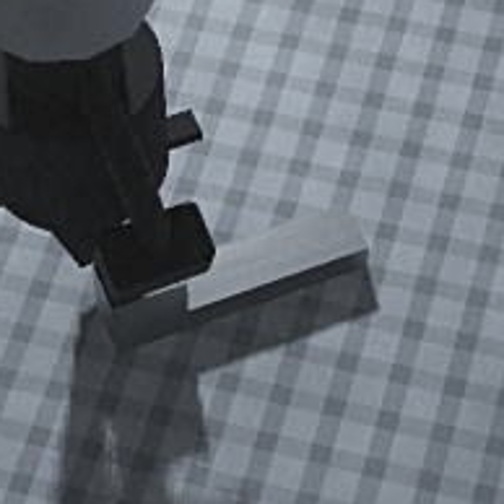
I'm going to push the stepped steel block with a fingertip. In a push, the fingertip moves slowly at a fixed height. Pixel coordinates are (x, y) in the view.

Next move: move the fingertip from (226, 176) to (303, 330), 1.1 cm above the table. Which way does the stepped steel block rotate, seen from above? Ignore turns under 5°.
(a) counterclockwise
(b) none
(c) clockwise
c
